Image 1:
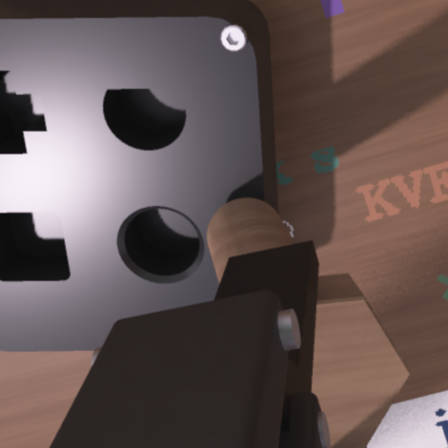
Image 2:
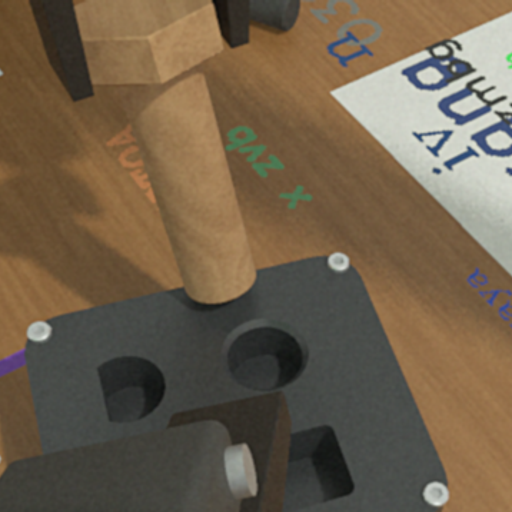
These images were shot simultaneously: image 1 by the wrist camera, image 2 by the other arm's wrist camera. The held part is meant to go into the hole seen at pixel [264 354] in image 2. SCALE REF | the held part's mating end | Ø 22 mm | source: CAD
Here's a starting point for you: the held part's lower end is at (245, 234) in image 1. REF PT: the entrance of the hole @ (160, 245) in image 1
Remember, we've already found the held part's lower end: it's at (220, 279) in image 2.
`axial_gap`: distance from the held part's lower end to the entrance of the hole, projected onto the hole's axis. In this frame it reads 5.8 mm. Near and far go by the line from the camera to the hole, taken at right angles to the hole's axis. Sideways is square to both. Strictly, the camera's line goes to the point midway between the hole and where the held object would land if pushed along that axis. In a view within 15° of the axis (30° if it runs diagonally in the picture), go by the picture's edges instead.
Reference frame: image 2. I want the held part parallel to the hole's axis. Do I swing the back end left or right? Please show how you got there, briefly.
Tip at (220, 279)
50 mm back along its center line: (177, 133)
If it were straight, that would be at (206, 158)
The difference has a component of 28.8 px left
At about 3.81 px/mm, that's 28.8 / 3.81 = 7.6 mm
Its back end leans asin(7.6 / 50) = 9° that way, so its tip points right
So: Right
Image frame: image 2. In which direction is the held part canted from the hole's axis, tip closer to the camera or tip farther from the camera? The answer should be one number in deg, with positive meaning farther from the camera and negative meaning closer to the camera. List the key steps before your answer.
If it were straight, the held part would be seen about 39° from end-on
It's seen about 54° from end-on
Its back end leans 54 - 39 = 15° farther from the camera, so its tip points closer to the camera
So: -15
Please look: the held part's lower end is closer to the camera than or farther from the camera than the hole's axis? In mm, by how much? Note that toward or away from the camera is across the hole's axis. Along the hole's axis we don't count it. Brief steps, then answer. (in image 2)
Image 2: tip at (220, 279), hole at (264, 354)
Image 1: tip at (245, 234), hole at (160, 245)
Let g be the gap along the axis, d the offset away from image 2's camera, and s the offset to the right in image 2
s ≈ -11.3 mm
In image 2 it looks 23.3 mm out along the axis: 0.57 g + 0.82 d + 0.03 s = 23.3
In image 1 it looks -12.8 mm out along the axis: 0.5 g - 0.26 d + 0.83 s = -12.8
Solving: g = 6.0 mm, d = 24.7 mm
So: 24.7 mm farther
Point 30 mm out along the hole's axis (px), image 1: (135, 298)
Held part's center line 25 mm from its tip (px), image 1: (259, 266)
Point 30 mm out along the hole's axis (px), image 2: (261, 291)
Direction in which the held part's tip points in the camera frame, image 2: [0.14, 0.71, 0.69]
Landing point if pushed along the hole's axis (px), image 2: (221, 291)
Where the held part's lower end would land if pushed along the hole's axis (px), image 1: (247, 225)
